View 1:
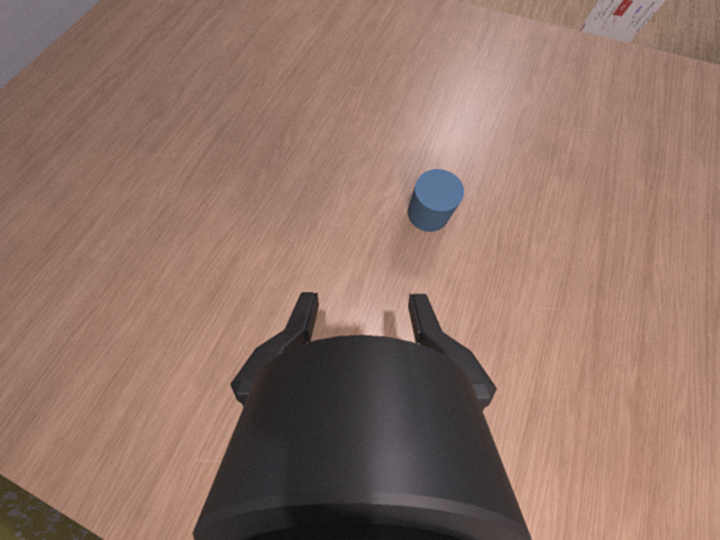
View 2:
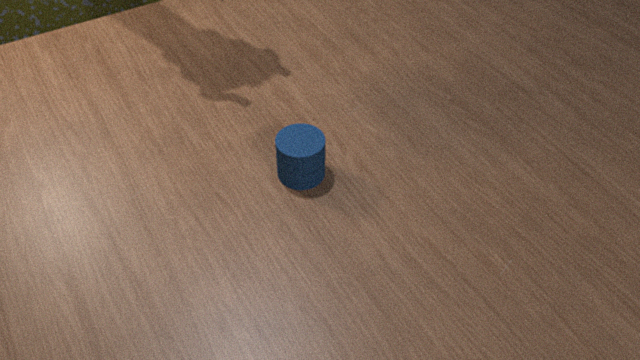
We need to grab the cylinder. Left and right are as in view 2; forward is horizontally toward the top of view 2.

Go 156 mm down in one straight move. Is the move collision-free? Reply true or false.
false
